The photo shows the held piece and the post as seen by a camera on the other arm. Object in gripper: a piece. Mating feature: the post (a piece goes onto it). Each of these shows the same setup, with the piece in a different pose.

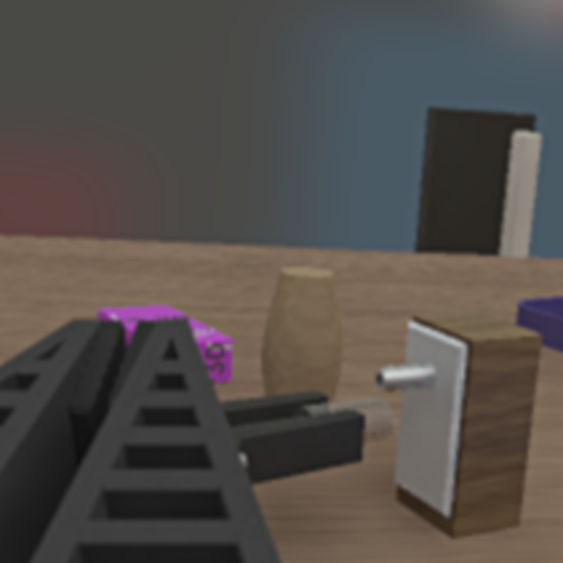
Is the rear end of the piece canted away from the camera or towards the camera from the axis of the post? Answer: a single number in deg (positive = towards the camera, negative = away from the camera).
4.2
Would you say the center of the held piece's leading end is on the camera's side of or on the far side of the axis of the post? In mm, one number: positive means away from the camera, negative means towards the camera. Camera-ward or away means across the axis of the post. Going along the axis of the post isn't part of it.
0
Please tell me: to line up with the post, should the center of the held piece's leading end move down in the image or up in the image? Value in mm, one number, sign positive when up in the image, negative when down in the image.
10
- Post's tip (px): [379, 380]
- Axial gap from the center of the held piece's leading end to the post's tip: 1 mm

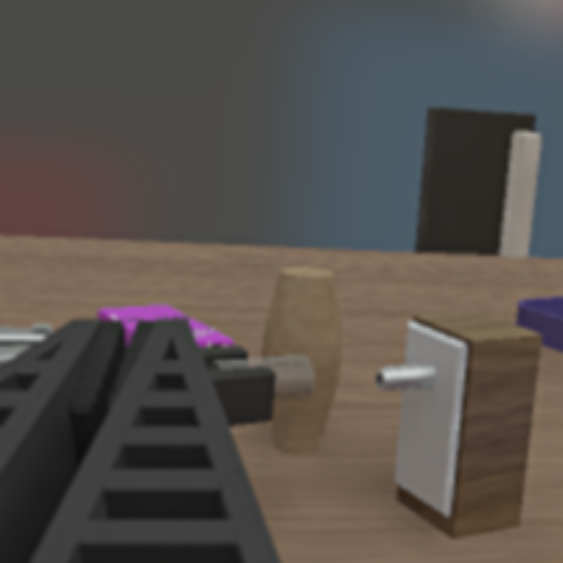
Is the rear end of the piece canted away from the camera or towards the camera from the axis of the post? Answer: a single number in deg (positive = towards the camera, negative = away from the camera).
-0.7
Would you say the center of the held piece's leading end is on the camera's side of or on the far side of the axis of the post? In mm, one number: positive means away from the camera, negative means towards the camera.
0
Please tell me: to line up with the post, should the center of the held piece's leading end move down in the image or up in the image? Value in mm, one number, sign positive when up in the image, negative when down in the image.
-3
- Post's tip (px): [379, 380]
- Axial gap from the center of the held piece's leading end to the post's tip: 23 mm

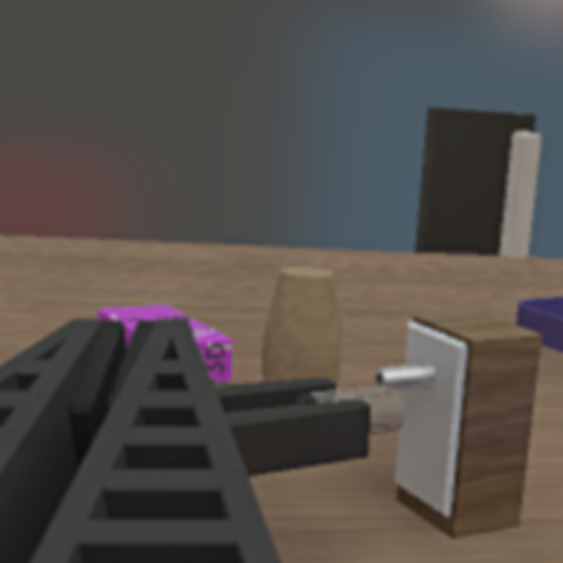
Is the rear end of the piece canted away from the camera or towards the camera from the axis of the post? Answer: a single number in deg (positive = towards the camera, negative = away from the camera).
7.8
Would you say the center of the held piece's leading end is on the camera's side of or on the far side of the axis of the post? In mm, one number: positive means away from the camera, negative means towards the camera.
-23
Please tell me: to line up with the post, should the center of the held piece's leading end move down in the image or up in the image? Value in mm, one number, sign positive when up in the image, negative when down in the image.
8
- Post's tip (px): [379, 380]
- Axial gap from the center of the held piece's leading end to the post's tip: 12 mm

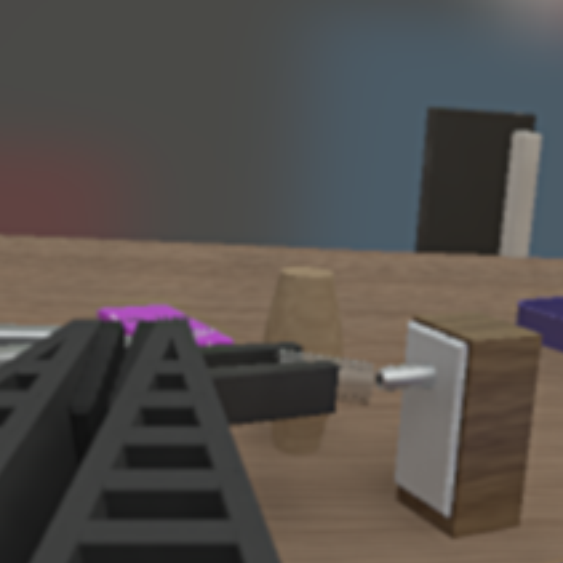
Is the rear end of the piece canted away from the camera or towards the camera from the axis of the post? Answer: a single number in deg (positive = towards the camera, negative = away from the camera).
-14.8
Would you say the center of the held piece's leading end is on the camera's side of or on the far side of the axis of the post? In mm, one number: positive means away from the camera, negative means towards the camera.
-6
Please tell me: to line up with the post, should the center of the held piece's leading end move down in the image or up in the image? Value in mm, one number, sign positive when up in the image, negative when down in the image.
1
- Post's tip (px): [379, 380]
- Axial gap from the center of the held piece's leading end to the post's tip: 7 mm

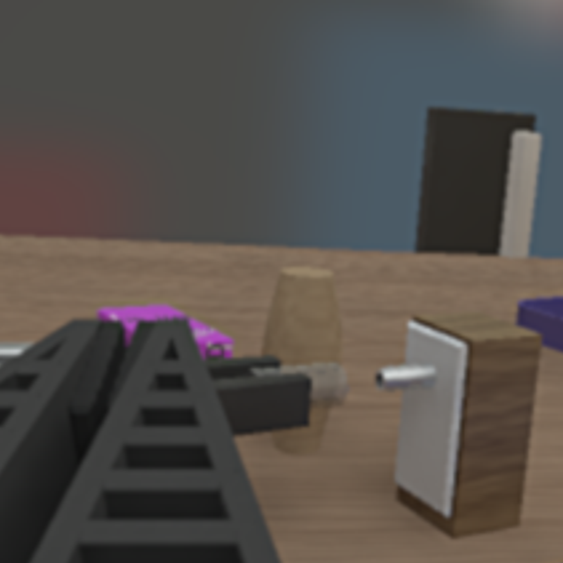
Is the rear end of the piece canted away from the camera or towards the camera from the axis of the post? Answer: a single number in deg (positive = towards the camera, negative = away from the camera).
0.0
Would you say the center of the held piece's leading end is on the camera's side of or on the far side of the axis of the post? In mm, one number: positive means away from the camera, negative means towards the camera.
0
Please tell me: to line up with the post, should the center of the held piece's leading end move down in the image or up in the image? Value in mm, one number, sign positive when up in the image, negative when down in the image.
0
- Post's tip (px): [379, 380]
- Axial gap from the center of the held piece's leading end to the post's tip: 13 mm

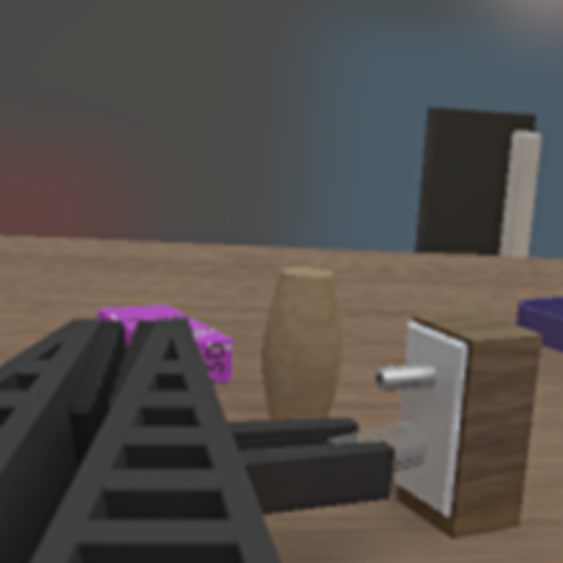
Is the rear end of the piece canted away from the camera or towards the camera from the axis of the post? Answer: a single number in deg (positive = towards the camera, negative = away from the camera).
3.3
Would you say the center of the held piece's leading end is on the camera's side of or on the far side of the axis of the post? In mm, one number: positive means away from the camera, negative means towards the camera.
-23
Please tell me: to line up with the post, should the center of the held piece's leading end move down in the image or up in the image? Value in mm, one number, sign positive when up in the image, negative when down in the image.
18
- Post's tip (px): [379, 380]
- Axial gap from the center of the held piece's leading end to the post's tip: 6 mm

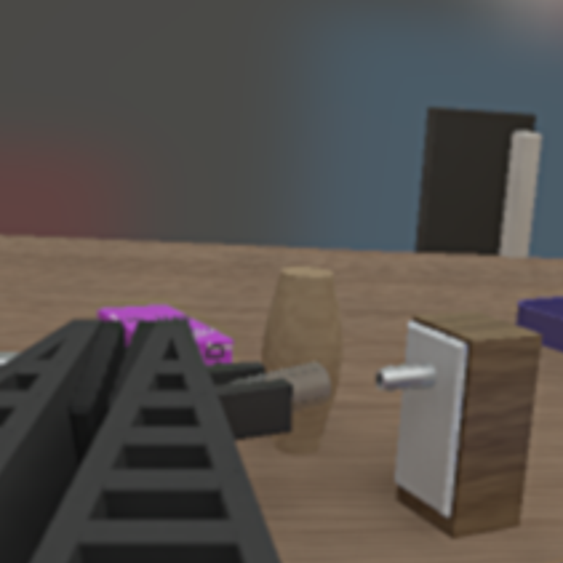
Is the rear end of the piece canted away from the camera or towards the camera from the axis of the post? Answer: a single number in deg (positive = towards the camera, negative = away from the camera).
-2.9
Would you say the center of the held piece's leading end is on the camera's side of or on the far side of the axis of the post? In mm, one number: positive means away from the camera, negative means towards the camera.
3
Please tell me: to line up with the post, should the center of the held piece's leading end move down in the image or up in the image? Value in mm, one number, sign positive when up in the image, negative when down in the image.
-1
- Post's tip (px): [379, 380]
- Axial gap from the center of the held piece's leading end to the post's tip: 17 mm

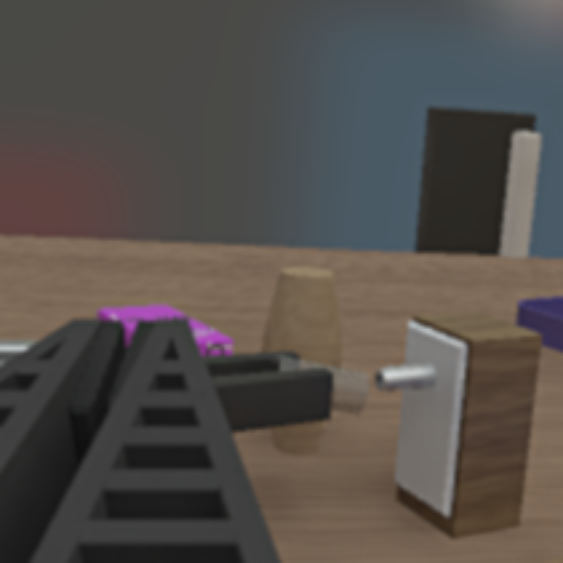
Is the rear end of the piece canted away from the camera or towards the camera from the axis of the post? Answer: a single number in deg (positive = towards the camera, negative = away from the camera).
-10.4
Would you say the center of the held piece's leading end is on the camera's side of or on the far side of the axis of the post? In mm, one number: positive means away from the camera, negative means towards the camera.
2
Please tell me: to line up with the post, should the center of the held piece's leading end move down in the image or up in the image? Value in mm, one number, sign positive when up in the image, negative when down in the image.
3
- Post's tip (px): [379, 380]
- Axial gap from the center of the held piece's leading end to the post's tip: 5 mm
